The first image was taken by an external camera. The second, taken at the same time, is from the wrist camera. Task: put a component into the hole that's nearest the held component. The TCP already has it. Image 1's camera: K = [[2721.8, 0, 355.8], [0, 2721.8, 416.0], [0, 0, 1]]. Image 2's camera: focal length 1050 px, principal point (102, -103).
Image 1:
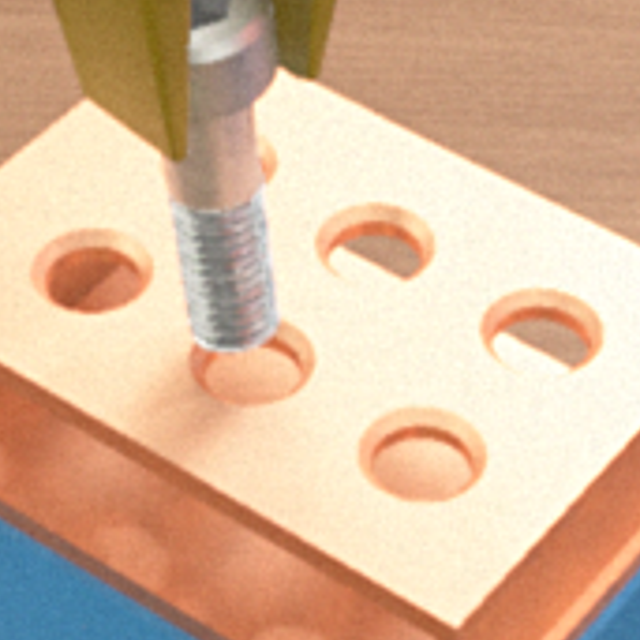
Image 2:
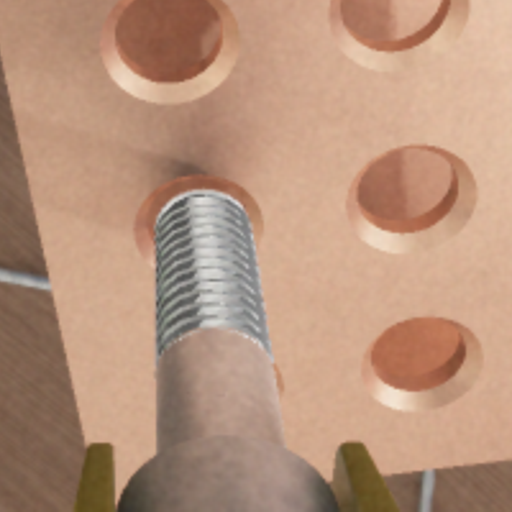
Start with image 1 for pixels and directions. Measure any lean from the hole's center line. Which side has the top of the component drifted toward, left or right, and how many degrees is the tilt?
Left, 5°
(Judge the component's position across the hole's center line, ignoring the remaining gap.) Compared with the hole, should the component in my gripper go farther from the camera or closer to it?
It should go closer to the camera.
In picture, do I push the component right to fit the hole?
Yes
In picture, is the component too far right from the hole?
No
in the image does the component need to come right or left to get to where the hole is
right
